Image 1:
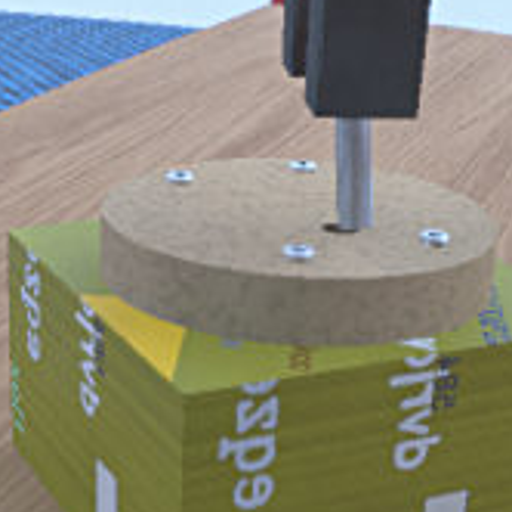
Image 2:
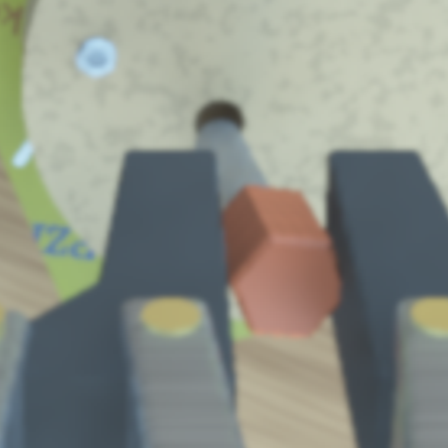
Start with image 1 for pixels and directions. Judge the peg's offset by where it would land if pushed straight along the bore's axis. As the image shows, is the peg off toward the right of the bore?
Yes
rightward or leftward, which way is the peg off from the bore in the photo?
rightward
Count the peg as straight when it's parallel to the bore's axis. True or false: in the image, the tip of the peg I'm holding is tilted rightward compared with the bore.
True
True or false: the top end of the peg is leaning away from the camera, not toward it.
True
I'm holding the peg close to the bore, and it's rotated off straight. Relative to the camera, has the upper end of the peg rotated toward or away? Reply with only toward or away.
away
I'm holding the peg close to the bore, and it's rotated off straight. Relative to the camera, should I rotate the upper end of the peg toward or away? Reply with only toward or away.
toward
